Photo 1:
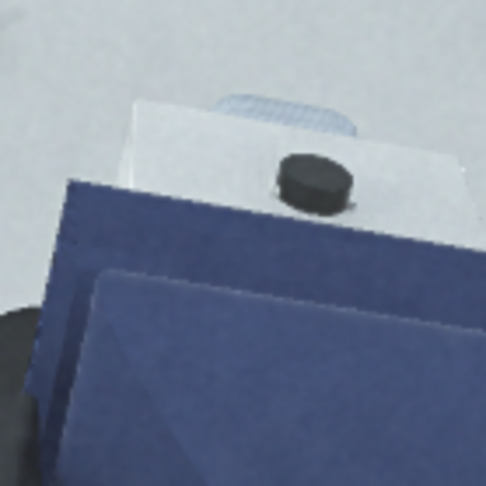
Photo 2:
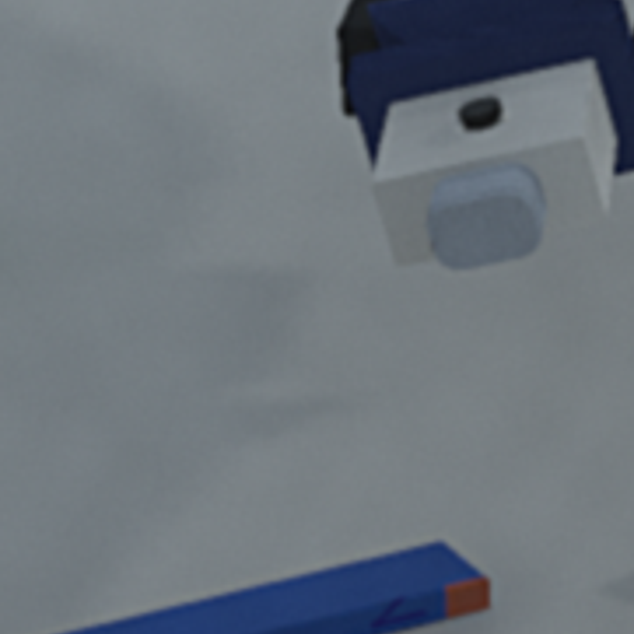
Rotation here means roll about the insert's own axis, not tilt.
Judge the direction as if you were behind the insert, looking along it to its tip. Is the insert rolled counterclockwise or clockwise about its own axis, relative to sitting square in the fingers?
clockwise
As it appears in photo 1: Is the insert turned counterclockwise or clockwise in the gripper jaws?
clockwise
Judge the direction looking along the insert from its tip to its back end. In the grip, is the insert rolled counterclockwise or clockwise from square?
counterclockwise
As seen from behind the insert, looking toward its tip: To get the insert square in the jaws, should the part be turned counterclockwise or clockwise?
counterclockwise
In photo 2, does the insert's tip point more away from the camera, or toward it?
toward
